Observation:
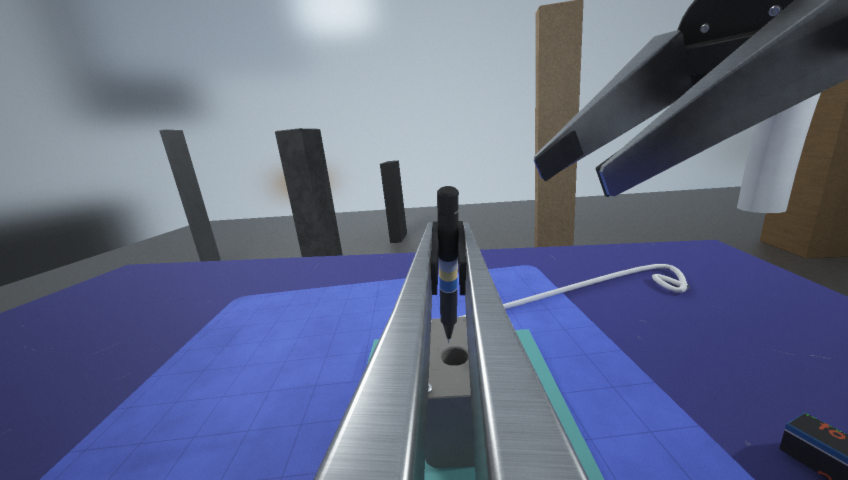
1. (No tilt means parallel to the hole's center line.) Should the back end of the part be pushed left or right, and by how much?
Left, 3°
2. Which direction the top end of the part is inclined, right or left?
It is inclined to the right.
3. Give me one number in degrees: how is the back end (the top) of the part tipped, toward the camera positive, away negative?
+17°
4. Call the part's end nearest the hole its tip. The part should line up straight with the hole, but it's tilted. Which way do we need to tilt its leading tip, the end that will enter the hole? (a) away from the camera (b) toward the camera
b
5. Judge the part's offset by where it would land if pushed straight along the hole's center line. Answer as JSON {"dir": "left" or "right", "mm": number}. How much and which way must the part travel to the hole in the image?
{"dir": "right", "mm": 3}
